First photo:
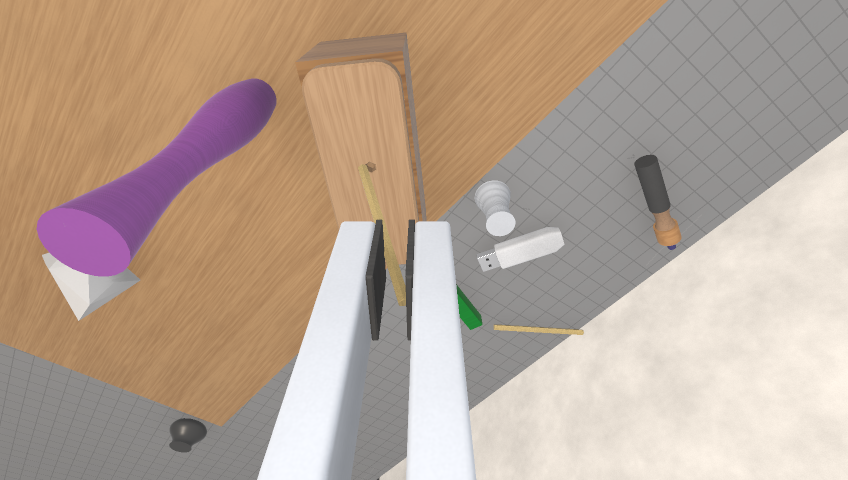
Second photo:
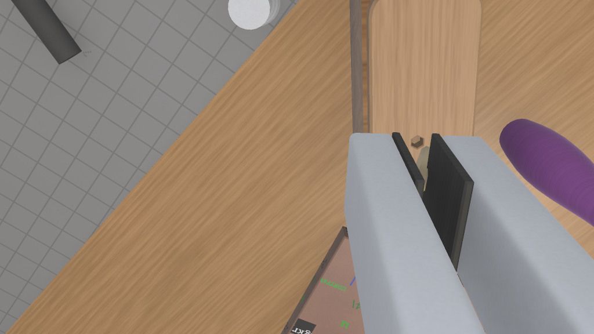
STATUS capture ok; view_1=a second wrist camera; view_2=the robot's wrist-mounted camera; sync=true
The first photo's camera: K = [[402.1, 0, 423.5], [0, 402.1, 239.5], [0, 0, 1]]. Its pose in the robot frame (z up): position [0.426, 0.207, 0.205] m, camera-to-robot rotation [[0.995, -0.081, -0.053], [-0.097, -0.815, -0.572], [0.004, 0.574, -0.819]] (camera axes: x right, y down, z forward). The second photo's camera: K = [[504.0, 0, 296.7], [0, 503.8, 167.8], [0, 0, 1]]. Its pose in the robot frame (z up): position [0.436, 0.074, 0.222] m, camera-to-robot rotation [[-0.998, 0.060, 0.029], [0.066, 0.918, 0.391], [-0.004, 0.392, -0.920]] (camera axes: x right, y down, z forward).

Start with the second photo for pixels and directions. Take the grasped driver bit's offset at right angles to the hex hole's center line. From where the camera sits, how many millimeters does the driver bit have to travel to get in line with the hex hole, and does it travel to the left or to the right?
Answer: 2.6 mm, to the left

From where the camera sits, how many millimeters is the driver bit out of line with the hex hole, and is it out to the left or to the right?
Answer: 2.6 mm, to the right

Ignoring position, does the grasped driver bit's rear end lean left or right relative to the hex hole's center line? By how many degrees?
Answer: left, 16°

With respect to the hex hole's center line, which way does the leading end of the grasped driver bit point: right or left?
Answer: right

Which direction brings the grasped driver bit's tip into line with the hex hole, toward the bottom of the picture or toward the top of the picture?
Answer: up

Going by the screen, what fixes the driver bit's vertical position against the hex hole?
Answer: Bring it higher

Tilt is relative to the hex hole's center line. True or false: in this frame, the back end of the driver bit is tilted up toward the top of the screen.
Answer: True

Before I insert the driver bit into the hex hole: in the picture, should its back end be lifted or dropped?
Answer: Dropped

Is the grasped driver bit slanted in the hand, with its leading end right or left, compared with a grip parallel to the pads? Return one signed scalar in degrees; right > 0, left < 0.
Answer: 17

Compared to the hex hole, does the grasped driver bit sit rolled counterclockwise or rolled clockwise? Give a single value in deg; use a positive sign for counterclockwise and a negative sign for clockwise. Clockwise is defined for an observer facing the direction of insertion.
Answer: 1
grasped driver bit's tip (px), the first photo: [362, 167]
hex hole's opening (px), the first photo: [370, 167]
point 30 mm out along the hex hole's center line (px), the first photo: [361, 204]
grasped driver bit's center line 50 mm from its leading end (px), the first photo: [391, 261]
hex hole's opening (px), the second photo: [417, 142]
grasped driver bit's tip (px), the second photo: [426, 151]
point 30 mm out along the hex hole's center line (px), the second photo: [438, 176]
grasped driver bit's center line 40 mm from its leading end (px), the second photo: [421, 168]
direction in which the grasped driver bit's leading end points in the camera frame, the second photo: [0.28, -0.15, 0.95]
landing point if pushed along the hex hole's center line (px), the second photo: [424, 147]
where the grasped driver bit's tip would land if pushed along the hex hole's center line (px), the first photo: [363, 163]

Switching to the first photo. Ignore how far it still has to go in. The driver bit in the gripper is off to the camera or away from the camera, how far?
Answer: To the camera, 1.0 mm.

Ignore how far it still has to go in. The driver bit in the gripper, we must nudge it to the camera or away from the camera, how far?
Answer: Away from the camera, 1.0 mm.

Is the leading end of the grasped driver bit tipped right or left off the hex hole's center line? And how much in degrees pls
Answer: left, 20°

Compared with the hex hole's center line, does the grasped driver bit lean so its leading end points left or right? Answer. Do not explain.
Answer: left

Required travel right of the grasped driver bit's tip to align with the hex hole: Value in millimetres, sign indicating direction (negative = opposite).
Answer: 3.1
